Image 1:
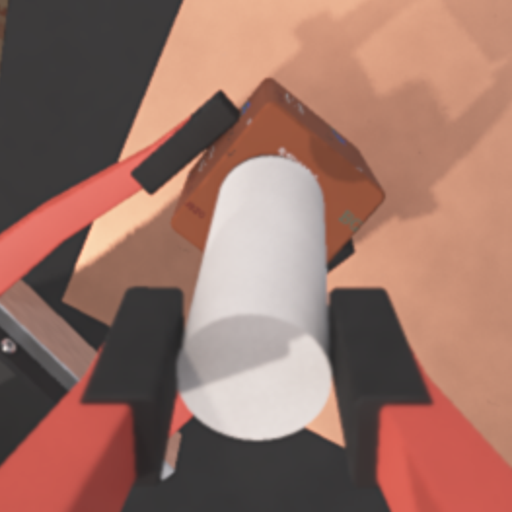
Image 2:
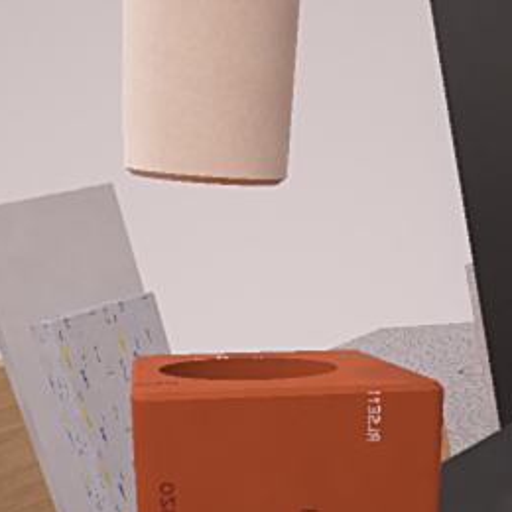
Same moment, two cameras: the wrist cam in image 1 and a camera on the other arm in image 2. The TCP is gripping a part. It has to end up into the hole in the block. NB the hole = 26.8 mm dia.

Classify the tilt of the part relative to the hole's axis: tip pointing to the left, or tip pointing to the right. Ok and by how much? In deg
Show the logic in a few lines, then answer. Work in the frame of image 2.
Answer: Tip at (206, 178)
20 mm back along its center line: (211, 23)
If it were straight, that would be at (201, 27)
The difference has a component of 10.4 px to the right
At about 7.24 px/mm, that's 10.4 / 7.24 = 1.4 mm
Its rear end leans asin(1.4 / 20) = 4° that way, so its tip points to the left
Answer: 4° left
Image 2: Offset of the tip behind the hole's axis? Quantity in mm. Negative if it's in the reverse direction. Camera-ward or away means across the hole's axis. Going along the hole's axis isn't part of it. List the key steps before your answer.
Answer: Image 2: tip at (206, 178), hole at (248, 367)
Image 1: tip at (271, 203), hole at (268, 204)
Let g be the gap along the axis, d the offset away from image 2's camera, and s the offset to the right in image 2
s ≈ -5.6 mm
In image 2 it looks 27.6 mm out along the axis: 0.99 g + 0.13 d = 27.6
In image 1 it looks 0.5 mm across the axis (right is positive): 0.75 d + 0.66 s = 0.5
Solving: g = 27.1 mm, d = 5.6 mm
Answer: 5.6
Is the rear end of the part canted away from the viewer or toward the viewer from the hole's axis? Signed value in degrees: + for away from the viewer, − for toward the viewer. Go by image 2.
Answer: -9
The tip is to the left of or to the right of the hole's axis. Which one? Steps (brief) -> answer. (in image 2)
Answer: Tip at (206, 178), hole at (248, 367)
Gap along the axis ≈ 27.1 mm
Pushed straight in, it lands at (211, 363)
Its miss has a component of 36.5 px to the left
Scale that way ≈ 6.56 px/mm
Offset = 36.5 / 6.56 = 5.6 mm
Answer: left
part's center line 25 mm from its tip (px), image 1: (265, 257)
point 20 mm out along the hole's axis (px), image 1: (270, 227)
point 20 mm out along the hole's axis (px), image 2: (245, 227)
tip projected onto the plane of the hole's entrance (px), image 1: (269, 175)
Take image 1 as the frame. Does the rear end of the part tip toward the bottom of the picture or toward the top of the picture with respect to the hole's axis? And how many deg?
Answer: 9° down
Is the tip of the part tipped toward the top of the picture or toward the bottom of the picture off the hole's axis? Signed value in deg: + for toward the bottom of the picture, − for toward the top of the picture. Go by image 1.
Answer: -9
